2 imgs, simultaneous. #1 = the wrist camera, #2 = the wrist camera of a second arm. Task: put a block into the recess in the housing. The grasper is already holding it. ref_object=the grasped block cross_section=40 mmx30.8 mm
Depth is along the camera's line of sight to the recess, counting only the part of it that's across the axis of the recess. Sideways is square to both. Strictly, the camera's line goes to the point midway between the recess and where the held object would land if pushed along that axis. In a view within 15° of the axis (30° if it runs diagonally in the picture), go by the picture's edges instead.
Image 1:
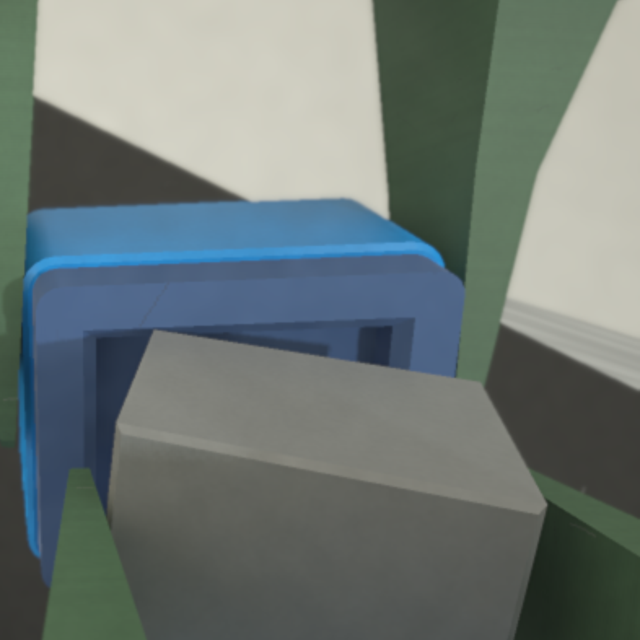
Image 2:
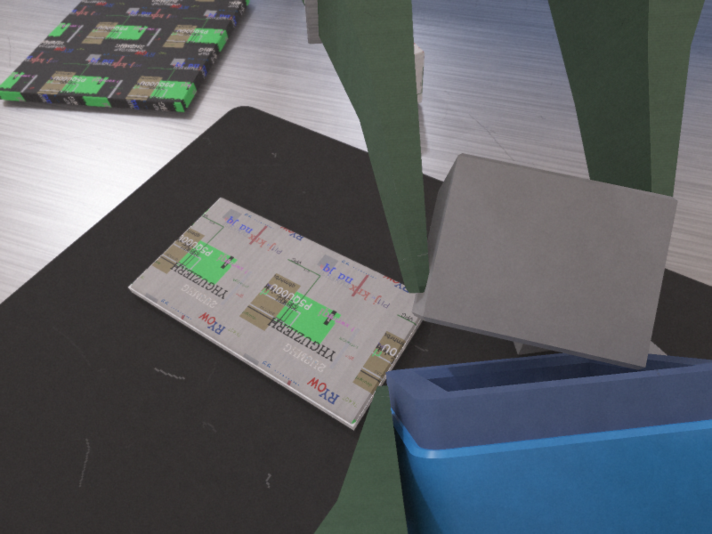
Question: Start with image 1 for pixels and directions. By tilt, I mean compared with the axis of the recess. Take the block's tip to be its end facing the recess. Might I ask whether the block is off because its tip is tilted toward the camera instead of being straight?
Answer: No
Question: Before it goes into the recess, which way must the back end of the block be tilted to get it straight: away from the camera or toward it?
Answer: The back end must be tilted 13° away from the camera.
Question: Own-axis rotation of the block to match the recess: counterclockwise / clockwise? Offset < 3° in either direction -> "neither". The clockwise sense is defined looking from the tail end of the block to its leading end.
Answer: Counterclockwise
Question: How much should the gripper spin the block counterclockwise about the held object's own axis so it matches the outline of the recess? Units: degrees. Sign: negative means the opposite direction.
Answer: 5
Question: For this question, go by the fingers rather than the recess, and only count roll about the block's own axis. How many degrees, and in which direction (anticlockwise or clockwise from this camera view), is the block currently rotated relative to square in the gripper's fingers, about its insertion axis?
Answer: 6°, clockwise
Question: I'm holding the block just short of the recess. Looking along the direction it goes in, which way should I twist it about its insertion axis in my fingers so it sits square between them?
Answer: Counterclockwise
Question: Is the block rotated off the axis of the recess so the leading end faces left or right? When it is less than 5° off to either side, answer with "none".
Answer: Right
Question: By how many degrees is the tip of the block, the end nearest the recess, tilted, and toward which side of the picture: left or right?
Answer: 14° to the right
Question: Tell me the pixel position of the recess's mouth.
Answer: (243, 441)
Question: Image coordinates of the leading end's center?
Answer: (291, 459)
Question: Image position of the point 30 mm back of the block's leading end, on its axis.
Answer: (294, 589)
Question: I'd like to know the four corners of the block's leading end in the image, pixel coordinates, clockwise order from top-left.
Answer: (159, 334), (470, 384), (426, 588), (137, 524)
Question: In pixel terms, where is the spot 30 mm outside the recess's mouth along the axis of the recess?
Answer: (319, 579)
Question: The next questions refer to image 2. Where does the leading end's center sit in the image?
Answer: (509, 338)
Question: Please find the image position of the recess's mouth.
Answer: (532, 368)
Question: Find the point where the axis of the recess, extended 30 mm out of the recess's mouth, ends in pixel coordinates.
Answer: (514, 229)
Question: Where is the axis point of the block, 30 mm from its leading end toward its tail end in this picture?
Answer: (538, 200)
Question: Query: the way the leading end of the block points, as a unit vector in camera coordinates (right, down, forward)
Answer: [-0.22, 0.97, -0.05]
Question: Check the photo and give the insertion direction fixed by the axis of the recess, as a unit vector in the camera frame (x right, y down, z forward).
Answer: [0.09, 0.99, -0.11]
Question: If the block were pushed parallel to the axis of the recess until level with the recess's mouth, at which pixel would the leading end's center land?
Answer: (513, 371)
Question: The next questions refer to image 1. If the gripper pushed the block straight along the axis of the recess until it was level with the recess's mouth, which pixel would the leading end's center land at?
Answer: (275, 434)
